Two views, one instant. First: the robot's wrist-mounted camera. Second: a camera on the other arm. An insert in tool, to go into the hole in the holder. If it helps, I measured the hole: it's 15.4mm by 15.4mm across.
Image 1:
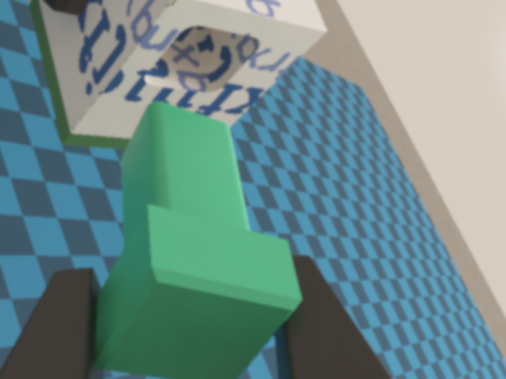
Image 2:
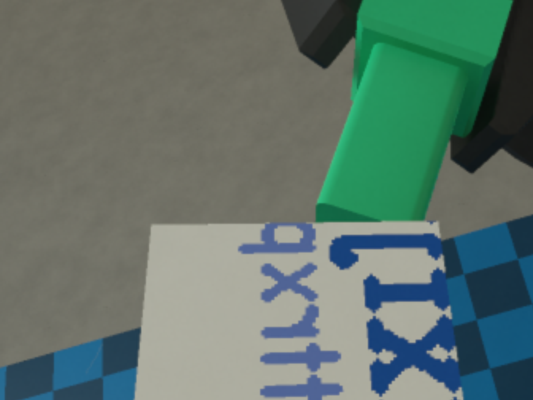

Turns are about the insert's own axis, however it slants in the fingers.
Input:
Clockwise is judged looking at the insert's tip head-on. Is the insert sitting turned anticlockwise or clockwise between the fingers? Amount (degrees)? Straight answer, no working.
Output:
anticlockwise, 26°
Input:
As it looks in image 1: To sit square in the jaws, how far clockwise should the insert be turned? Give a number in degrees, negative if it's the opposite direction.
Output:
-26
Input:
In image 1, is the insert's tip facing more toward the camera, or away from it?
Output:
away
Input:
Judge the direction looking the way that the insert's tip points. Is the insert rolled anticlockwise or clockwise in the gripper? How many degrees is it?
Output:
clockwise, 26°
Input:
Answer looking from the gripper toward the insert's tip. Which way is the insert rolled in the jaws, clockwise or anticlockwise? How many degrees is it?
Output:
clockwise, 26°
